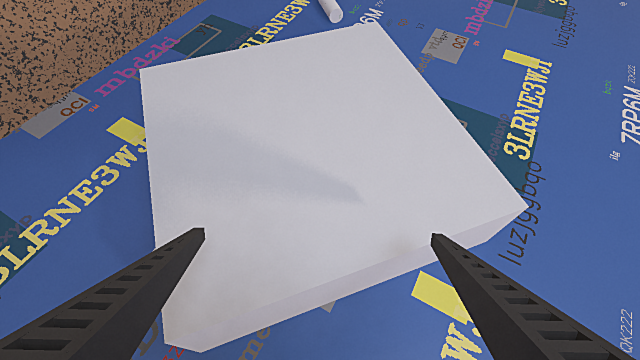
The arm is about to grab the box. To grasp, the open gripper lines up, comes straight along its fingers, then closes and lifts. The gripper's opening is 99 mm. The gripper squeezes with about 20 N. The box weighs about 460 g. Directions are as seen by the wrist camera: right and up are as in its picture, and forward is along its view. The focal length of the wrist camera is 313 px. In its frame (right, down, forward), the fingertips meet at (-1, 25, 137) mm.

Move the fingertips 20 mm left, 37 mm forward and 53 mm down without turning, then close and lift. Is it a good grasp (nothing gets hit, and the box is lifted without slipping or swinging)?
No.
